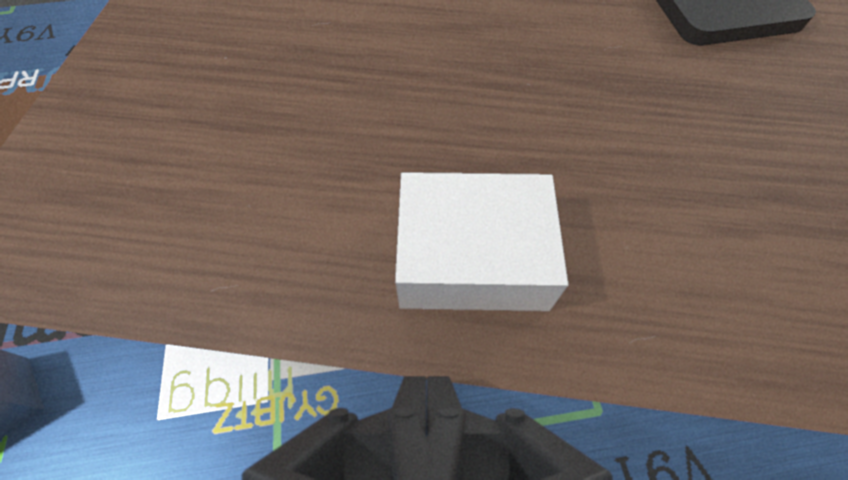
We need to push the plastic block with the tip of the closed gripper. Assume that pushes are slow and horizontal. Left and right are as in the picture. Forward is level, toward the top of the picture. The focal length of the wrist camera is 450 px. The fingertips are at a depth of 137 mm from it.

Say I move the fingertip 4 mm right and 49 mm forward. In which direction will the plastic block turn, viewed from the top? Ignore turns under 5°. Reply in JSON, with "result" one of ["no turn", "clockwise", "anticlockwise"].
{"result": "clockwise"}

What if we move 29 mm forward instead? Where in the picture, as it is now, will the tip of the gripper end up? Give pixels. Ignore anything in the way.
[426, 311]

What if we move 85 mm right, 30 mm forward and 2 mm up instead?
[683, 304]

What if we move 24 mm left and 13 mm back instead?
[343, 450]

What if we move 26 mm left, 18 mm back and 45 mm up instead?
[294, 460]

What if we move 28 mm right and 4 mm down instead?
[515, 404]
